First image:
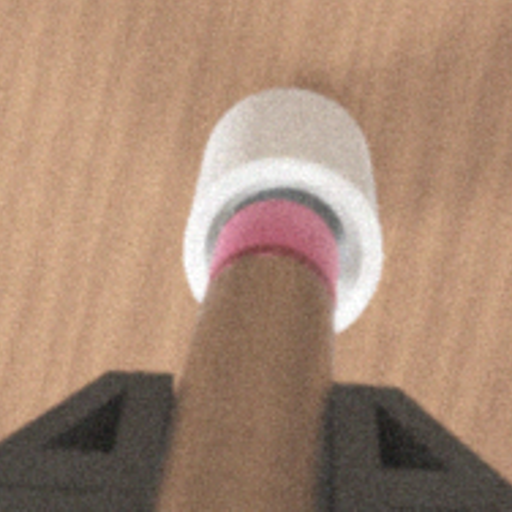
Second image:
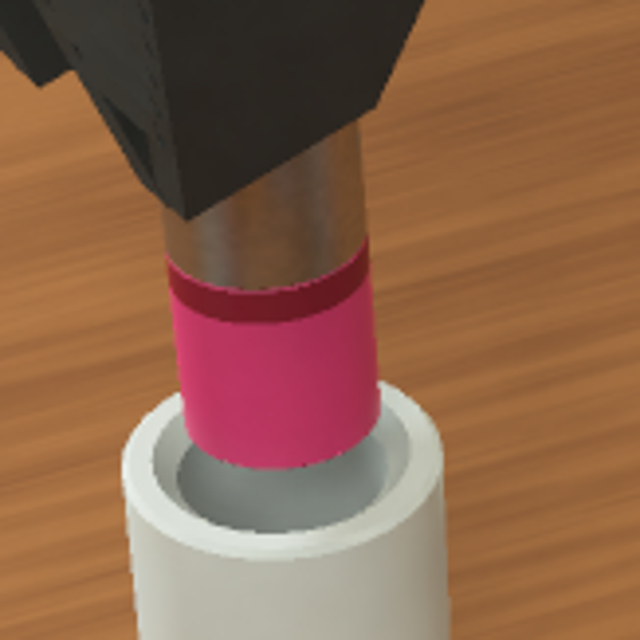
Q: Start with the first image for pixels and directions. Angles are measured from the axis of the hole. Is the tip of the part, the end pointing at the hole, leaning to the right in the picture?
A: Yes
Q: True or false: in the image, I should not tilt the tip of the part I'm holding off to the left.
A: False
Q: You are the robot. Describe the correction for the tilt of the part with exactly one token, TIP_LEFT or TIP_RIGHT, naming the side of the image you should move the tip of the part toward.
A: TIP_LEFT
